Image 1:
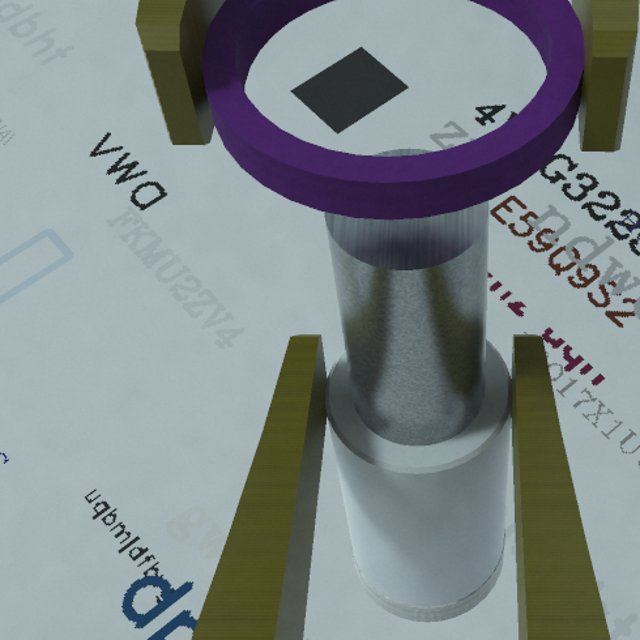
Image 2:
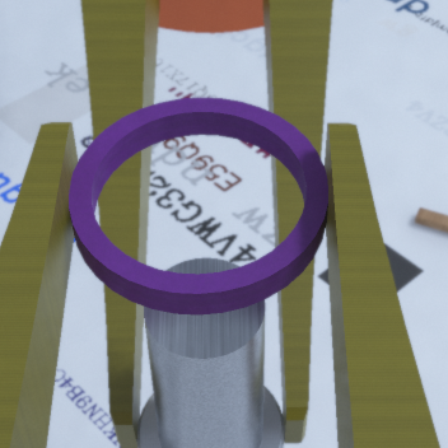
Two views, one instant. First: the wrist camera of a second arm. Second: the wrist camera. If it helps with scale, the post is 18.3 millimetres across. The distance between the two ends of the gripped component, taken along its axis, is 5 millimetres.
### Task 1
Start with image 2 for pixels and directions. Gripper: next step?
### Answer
It's lined up and straight, so slide it straight on.
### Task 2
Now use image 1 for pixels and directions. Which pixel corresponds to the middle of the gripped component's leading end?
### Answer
[396, 84]
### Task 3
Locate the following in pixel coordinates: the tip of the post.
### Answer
[406, 206]
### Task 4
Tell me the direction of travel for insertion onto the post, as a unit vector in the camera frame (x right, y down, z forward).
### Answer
[0.00, 0.59, 0.81]
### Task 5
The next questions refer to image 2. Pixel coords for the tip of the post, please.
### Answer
[204, 306]
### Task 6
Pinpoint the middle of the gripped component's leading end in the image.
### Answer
[200, 210]
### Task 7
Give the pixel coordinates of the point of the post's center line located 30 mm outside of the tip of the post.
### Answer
[197, 172]
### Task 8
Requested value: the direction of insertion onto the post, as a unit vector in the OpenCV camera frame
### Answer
[-0.01, 0.70, 0.71]
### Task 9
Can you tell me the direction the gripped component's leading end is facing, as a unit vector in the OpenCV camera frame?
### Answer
[-0.02, 0.70, 0.71]
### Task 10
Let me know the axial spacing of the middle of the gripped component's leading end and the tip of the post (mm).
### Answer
20 mm
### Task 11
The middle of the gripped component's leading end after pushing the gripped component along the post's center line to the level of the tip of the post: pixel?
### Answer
[204, 293]
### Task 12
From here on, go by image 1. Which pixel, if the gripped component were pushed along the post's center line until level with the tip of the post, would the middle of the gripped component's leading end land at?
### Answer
[406, 222]
